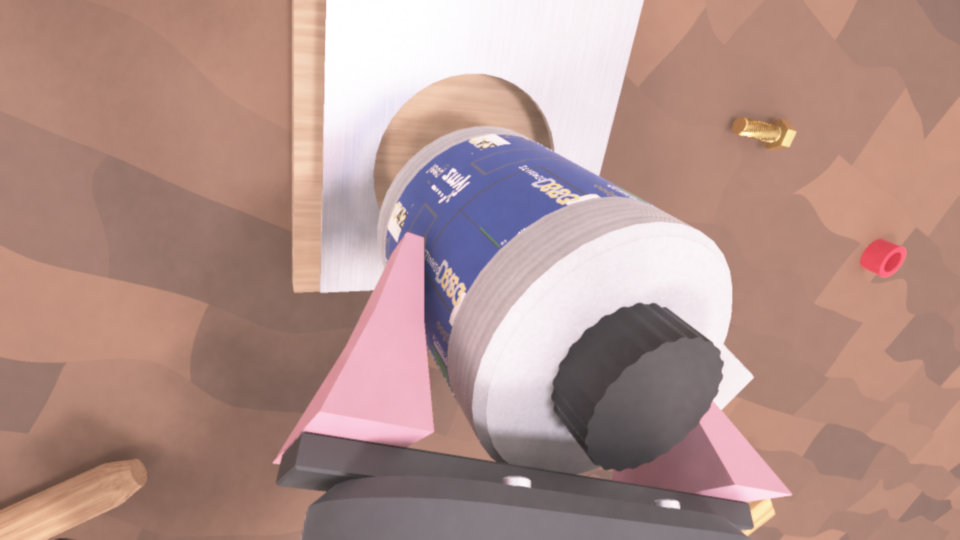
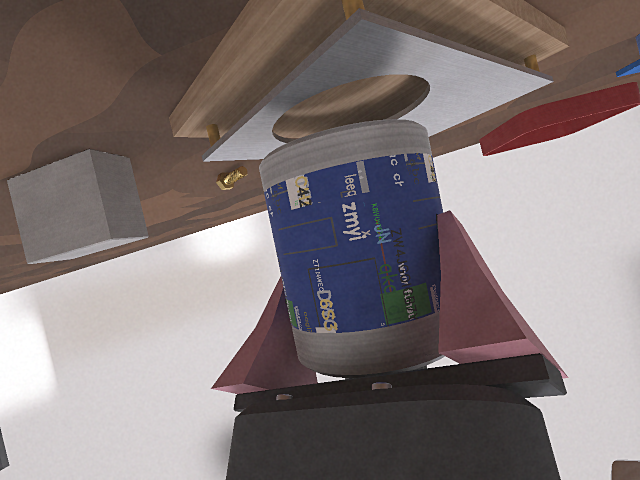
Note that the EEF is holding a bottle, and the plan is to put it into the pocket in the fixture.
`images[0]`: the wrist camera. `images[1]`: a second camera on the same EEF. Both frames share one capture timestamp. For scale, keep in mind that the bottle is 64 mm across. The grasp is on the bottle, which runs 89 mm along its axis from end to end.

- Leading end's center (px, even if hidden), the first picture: [473, 224]
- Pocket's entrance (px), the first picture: [469, 174]
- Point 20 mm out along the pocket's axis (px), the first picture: [492, 194]
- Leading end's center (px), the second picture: [340, 148]
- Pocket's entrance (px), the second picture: [349, 116]
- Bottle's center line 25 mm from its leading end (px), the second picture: [353, 212]
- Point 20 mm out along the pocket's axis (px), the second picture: [361, 163]
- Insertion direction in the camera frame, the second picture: [-0.24, -0.97, 0.00]
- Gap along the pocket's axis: 14.4 mm
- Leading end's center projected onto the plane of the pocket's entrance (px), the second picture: [331, 112]
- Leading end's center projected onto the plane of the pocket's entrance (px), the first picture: [458, 208]
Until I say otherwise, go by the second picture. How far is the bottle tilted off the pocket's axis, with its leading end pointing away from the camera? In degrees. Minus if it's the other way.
-1.2
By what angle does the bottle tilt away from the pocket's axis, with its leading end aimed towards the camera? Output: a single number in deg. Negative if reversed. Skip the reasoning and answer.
1.2
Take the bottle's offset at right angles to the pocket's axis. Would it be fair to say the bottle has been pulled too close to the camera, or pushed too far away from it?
pulled
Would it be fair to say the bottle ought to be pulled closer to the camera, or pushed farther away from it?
pushed
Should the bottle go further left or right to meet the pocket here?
right
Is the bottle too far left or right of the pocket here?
left
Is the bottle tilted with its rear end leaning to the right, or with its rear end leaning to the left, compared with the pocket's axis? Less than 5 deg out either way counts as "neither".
neither
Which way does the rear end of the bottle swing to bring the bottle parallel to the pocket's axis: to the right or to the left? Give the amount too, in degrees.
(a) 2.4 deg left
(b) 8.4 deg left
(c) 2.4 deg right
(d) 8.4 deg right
c
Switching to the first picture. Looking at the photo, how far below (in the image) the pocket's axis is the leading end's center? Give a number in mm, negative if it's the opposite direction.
11.6
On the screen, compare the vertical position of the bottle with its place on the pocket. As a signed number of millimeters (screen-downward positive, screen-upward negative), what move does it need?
-11.6 mm
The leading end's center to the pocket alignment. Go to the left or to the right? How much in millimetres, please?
Right, 4.2 mm
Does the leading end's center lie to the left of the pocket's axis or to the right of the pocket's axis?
Left
